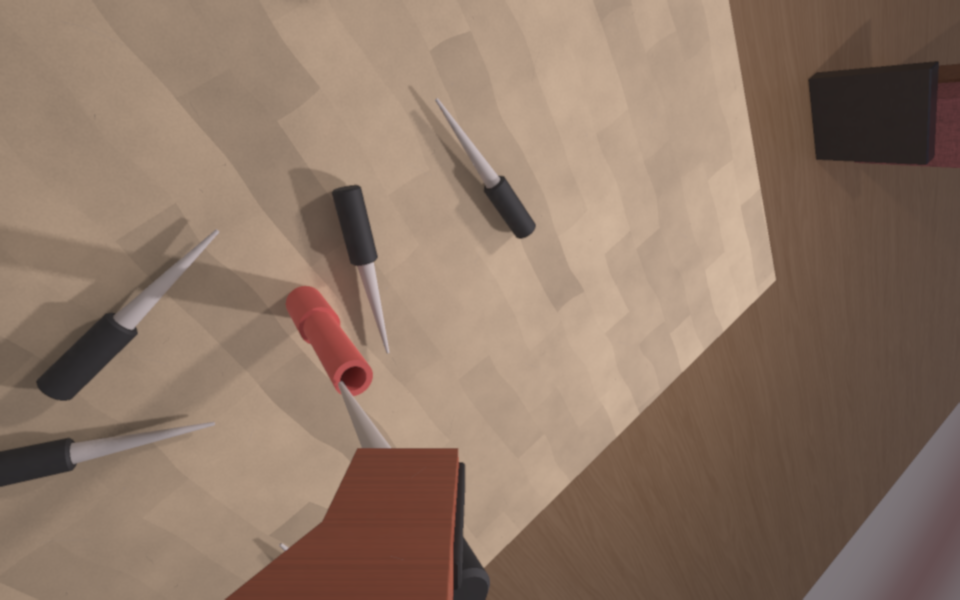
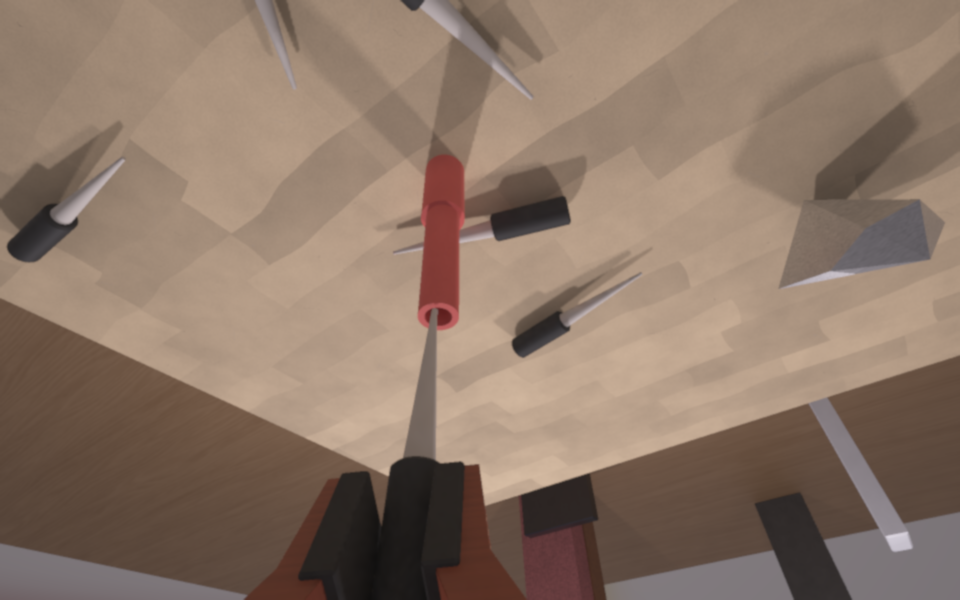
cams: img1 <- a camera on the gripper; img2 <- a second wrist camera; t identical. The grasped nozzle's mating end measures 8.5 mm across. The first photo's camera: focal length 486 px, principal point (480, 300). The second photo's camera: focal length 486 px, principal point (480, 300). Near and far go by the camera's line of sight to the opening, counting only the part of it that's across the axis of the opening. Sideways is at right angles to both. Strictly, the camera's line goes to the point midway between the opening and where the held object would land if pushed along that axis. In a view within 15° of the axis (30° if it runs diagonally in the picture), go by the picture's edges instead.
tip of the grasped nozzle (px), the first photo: (340, 383)
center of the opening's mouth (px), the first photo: (353, 378)
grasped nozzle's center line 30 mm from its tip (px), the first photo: (366, 432)
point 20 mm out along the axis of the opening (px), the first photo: (371, 405)
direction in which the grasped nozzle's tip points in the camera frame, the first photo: [-0.49, -0.32, 0.81]
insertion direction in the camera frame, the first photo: [-0.49, -0.29, 0.83]
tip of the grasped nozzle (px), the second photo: (434, 309)
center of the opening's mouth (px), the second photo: (438, 317)
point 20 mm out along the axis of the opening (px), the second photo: (436, 366)
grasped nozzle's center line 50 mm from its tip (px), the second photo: (419, 457)
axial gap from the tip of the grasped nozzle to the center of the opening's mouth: 1 mm
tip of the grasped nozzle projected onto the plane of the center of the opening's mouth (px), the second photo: (434, 307)
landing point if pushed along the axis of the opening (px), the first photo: (339, 382)
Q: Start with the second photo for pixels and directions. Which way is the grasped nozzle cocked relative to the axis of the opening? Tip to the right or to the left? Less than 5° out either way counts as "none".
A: none
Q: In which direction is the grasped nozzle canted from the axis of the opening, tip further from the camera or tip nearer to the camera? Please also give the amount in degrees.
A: nearer, 0.5°
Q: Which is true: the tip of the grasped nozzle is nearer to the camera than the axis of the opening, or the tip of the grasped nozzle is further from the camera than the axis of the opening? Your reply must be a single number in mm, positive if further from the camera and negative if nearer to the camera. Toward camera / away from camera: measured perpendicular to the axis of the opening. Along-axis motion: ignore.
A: -5
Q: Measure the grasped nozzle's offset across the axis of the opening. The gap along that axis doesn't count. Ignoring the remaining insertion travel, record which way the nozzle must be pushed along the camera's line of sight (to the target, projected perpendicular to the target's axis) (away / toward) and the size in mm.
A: Away, 5 mm
